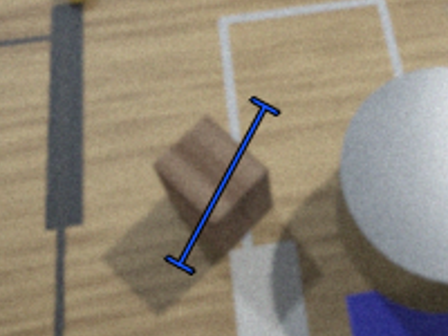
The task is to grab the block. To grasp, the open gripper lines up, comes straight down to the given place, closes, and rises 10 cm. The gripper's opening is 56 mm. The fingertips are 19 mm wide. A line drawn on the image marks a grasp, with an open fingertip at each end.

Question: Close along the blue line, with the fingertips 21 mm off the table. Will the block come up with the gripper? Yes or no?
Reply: Yes
